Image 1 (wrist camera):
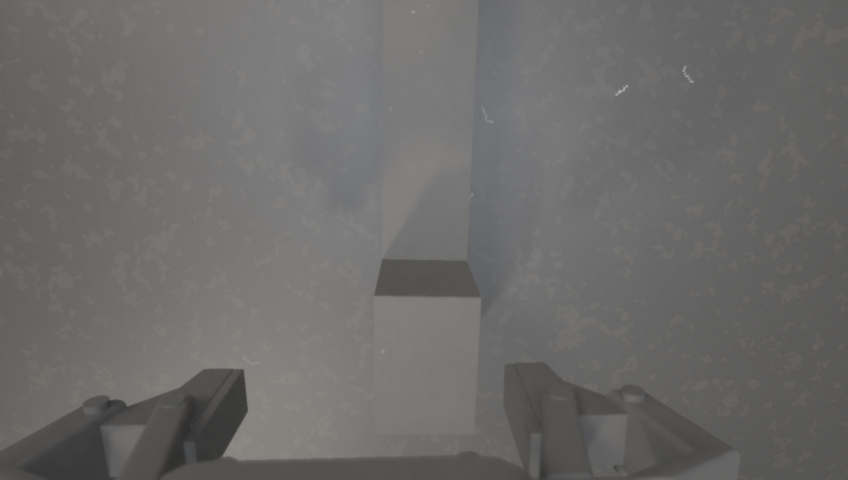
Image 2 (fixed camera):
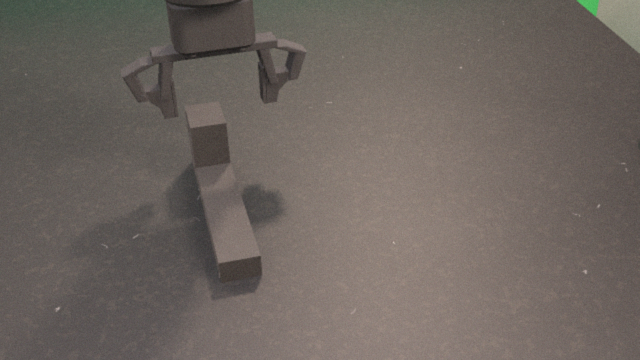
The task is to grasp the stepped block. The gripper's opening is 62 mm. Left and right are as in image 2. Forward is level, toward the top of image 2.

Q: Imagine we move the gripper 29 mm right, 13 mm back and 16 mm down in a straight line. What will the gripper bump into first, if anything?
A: The stepped block
